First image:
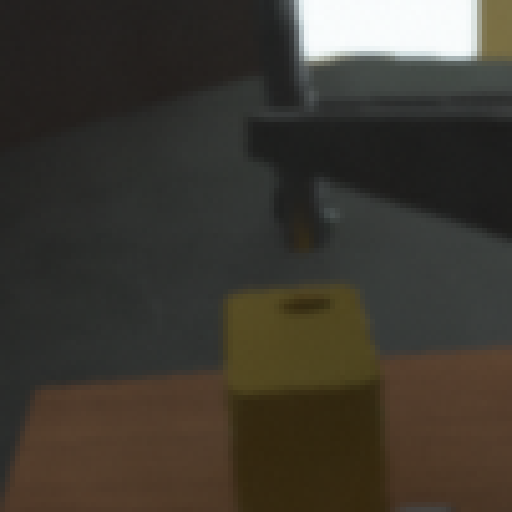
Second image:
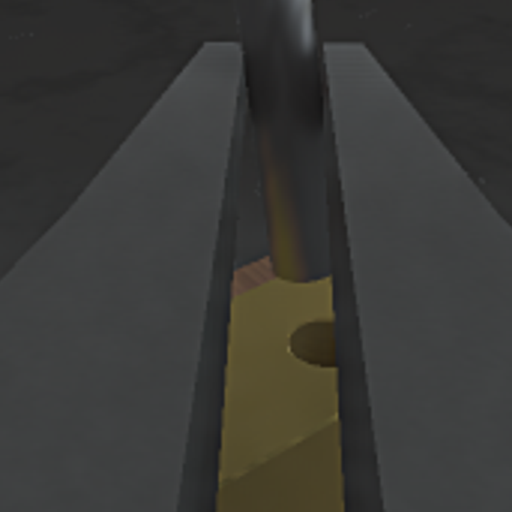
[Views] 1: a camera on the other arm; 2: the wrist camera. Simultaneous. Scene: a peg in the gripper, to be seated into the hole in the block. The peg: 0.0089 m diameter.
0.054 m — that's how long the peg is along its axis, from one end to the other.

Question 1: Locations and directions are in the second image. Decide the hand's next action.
Swing the peg's tail end 7.1 deg to the right, pivoting on its leading end. Shift the peg 3.3 mm to the right and 4.5 mm away from the viewer. Then push it straight in.
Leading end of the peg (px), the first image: (306, 244)
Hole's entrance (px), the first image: (304, 304)
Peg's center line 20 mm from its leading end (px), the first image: (294, 150)
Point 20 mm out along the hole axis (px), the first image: (299, 211)
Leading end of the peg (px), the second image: (306, 263)
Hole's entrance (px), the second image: (329, 341)
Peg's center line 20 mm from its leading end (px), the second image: (287, 117)
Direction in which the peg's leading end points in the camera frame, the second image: [0.13, 0.94, 0.33]
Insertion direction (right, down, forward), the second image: [0.01, 0.94, 0.33]
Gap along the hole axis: 14.3 mm
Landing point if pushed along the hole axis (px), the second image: (304, 360)
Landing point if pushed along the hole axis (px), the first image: (310, 312)
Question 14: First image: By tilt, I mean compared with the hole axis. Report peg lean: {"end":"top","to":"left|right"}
{"end":"top","to":"left"}
